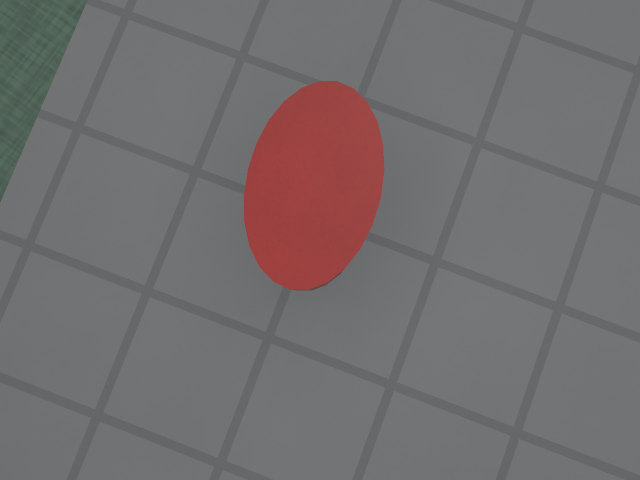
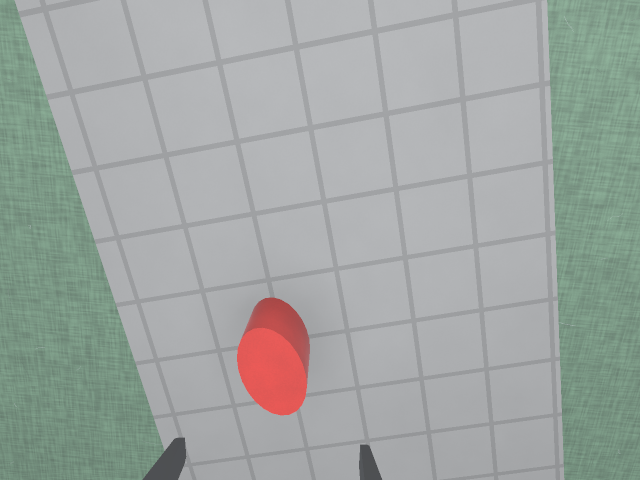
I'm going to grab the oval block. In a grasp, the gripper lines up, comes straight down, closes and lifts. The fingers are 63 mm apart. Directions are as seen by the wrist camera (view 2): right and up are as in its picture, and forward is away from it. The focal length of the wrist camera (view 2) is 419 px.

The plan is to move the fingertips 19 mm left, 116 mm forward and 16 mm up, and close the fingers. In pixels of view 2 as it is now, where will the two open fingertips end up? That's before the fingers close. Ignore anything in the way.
(213, 332) and (312, 336)

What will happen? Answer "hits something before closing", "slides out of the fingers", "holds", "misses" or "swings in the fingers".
holds

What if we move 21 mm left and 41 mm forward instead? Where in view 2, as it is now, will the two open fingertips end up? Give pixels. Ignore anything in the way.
(169, 403) and (306, 408)

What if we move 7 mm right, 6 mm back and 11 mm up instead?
(200, 423) and (381, 430)

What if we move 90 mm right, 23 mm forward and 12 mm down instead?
(418, 448) and (571, 454)

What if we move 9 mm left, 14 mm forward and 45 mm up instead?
(173, 315) and (332, 320)

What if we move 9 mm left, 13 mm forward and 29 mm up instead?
(173, 358) and (333, 363)

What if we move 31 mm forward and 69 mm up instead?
(208, 252) and (352, 257)

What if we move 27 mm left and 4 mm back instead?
(105, 453) and (284, 460)
